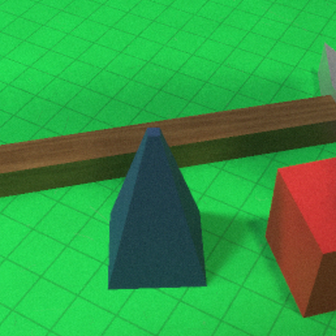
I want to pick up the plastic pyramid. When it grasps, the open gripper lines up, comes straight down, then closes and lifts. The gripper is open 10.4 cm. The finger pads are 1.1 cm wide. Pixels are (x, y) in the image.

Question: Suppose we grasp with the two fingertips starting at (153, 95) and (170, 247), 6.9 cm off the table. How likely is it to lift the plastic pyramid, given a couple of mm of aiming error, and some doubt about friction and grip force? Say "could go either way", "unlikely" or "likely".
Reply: likely
